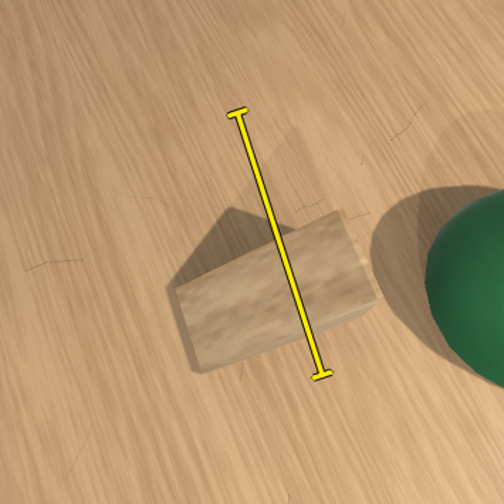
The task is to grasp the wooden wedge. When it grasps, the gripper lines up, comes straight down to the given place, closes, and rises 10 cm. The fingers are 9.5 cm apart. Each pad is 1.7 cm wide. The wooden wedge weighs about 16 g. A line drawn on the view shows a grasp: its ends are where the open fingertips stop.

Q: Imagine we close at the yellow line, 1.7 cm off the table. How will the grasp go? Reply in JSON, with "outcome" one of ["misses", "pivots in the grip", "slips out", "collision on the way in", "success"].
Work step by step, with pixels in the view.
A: Open fingertips: (237, 112) and (322, 375)
Way in: clear.
The fingers overlap it by 0.7 cm from their tips.
Width at the pads: 2.9 cm
Once gripped, the pads press on it head-on.
Weight: about 16 g
Center of mass: (291, 289), 0.1 cm horizontally from the middle of where it's gripped
The pads can hold that.
Answer: {"outcome": "success"}
